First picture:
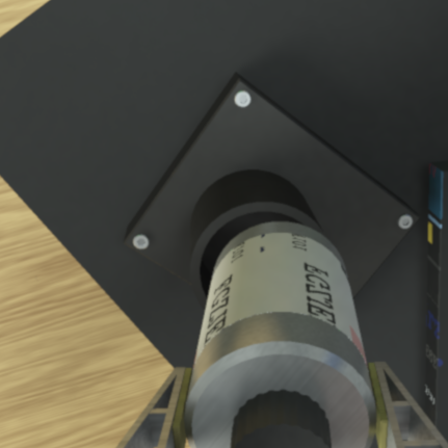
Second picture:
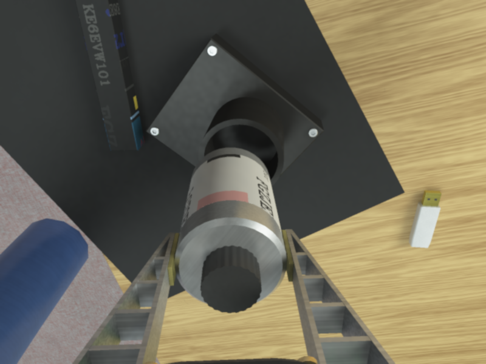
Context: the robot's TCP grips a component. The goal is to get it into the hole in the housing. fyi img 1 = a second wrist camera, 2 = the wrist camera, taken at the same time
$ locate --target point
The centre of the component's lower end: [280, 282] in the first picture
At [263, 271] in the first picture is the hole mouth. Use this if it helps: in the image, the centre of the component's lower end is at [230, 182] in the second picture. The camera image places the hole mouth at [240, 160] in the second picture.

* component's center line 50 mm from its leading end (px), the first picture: [280, 365]
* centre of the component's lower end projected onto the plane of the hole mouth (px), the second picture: [234, 166]
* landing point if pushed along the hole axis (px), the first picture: [273, 258]
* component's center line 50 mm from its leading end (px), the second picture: [230, 231]

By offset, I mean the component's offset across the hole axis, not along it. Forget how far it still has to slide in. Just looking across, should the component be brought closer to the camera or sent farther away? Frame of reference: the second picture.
closer

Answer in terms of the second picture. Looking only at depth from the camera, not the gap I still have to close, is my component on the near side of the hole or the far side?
It's on the far side.
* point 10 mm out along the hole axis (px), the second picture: [239, 167]

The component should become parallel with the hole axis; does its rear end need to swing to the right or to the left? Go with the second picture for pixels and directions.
left

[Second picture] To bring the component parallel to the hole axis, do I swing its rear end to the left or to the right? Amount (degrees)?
left, 6°
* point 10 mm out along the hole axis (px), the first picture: [265, 282]

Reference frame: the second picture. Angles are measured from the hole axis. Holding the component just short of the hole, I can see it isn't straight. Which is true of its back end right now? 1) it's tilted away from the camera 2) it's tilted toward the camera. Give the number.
2

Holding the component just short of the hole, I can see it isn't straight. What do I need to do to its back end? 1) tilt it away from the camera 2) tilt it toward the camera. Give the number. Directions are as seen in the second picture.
1
